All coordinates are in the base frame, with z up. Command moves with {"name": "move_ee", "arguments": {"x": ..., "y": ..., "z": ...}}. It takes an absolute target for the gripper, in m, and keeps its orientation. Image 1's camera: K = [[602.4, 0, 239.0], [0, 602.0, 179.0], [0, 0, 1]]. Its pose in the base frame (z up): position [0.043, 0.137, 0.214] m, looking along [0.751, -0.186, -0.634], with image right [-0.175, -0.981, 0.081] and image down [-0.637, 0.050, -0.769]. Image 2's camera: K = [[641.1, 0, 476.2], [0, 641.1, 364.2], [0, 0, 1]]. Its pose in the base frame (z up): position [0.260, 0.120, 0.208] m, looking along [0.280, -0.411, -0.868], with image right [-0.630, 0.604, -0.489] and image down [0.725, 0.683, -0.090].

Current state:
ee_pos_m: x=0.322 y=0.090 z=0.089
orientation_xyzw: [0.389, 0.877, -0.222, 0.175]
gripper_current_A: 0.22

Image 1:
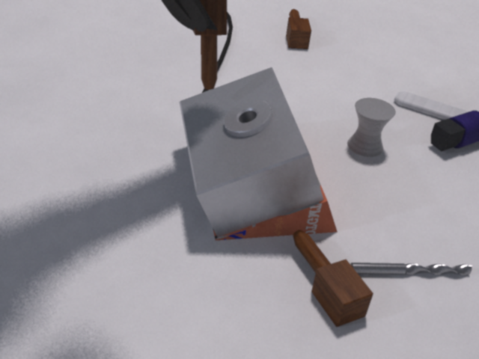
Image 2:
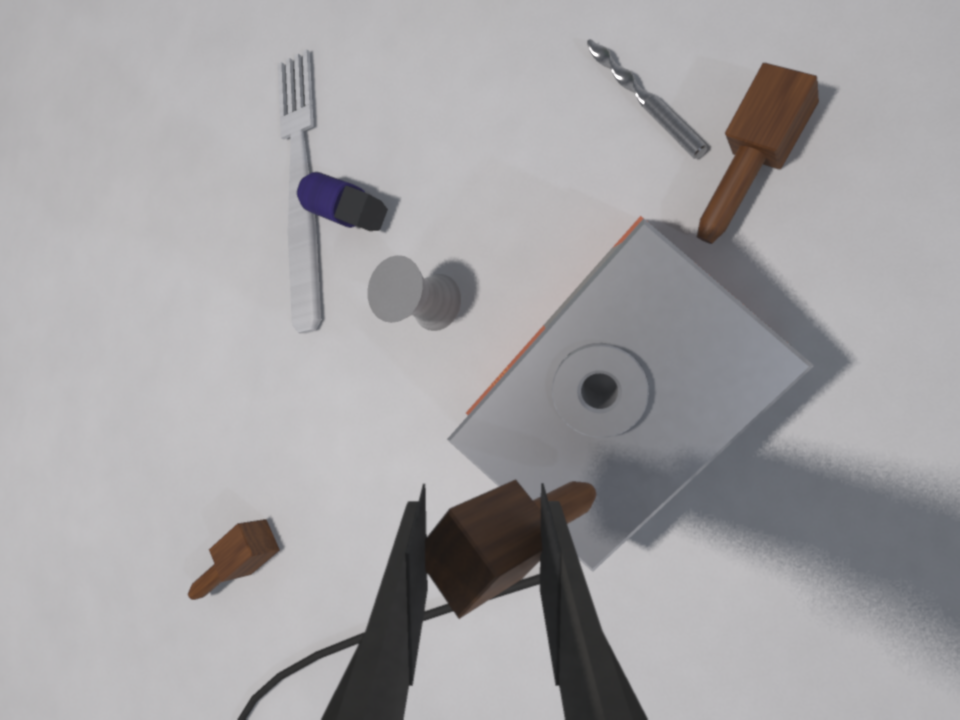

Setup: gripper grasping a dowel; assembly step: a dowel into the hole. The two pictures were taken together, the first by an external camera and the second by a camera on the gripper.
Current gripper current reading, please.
0.22 A
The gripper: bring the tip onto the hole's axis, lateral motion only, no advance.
{"name": "move_ee", "arguments": {"x": 0.303, "y": 0.077, "z": 0.094}}
